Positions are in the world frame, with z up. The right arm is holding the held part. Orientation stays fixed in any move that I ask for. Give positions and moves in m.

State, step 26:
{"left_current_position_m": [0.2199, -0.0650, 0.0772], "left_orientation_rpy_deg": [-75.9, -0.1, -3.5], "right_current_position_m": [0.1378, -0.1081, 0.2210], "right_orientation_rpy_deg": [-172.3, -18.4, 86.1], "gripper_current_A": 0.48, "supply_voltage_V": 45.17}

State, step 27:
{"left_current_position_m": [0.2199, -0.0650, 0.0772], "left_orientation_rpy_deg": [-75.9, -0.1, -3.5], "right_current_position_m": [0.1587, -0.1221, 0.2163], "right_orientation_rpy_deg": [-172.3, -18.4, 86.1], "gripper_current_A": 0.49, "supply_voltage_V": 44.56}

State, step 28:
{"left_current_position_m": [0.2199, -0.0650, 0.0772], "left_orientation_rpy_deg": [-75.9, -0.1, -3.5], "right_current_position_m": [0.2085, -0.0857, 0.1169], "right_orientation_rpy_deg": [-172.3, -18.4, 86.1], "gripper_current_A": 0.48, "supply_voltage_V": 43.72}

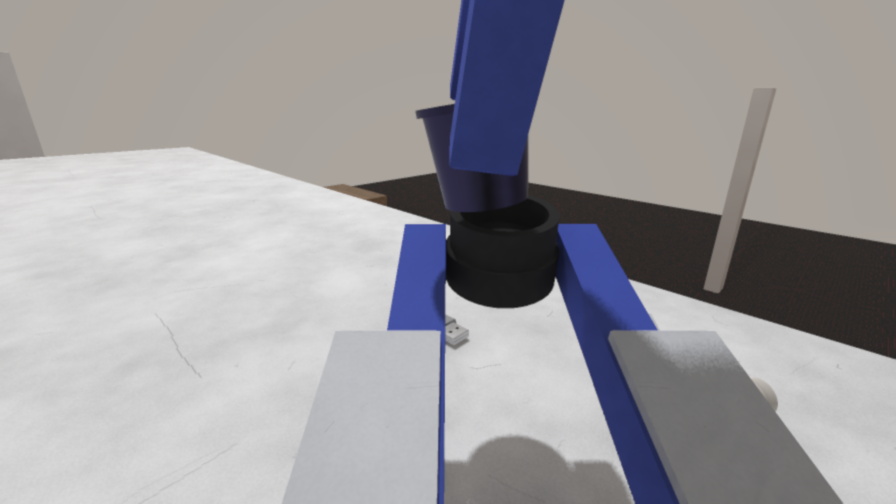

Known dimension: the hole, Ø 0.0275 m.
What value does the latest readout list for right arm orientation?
[-172.3, -18.4, 86.1]

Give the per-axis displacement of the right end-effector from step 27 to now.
[0.0498, 0.0364, -0.0994]

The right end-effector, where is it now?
[0.2085, -0.0857, 0.1169]
